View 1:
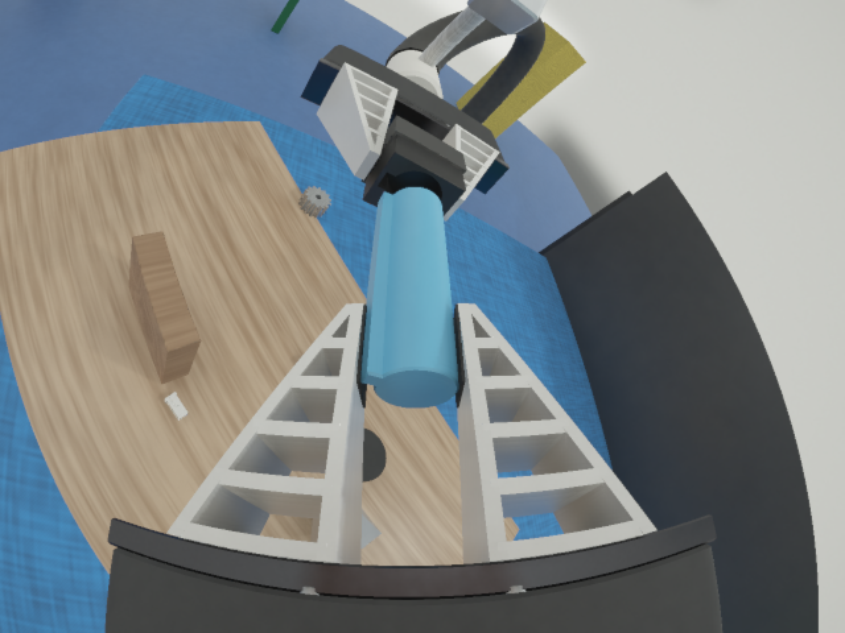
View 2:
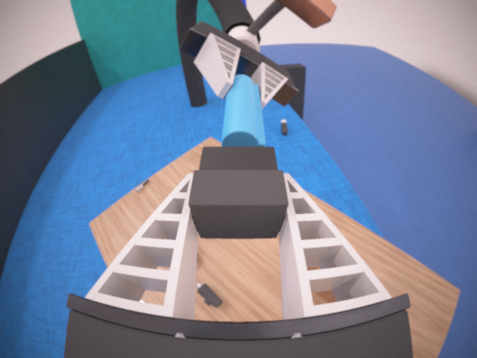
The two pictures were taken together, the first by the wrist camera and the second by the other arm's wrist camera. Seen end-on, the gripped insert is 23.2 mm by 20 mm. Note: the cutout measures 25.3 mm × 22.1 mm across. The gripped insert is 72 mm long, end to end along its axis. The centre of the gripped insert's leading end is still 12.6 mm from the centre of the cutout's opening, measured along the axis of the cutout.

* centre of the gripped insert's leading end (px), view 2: [240, 145]
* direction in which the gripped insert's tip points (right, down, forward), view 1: [-0.02, -0.77, 0.64]
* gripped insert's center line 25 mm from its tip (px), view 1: [414, 254]

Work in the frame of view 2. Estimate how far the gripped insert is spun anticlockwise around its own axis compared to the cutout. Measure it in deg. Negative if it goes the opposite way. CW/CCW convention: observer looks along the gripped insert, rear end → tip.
6
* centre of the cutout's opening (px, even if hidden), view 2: [238, 165]
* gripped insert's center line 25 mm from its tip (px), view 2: [240, 118]

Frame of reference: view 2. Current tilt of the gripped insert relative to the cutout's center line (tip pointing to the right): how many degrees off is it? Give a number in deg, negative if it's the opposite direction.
-1
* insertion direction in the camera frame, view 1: [-0.02, -0.78, 0.62]
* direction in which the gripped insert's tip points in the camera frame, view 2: [-0.01, 0.77, -0.63]
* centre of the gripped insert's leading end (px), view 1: [414, 209]

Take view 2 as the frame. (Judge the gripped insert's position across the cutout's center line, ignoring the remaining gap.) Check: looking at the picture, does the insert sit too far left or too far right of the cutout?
Too far right

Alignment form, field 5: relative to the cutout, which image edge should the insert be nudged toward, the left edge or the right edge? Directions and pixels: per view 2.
Left edge

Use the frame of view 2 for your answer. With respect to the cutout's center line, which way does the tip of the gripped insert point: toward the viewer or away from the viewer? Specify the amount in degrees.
away, 1 degree
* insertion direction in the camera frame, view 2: [0.00, 0.77, -0.64]
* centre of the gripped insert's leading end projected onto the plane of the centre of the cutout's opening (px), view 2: [240, 163]
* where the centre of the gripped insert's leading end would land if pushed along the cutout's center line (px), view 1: [414, 191]
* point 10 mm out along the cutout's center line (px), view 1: [414, 209]

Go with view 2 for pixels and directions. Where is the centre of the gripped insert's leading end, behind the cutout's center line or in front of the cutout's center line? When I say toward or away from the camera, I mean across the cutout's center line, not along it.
in front

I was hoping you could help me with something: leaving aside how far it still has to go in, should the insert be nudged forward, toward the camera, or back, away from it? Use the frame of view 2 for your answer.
back
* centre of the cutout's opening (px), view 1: [413, 195]

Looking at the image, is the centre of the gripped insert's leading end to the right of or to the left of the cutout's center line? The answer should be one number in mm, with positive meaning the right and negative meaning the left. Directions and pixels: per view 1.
0.2
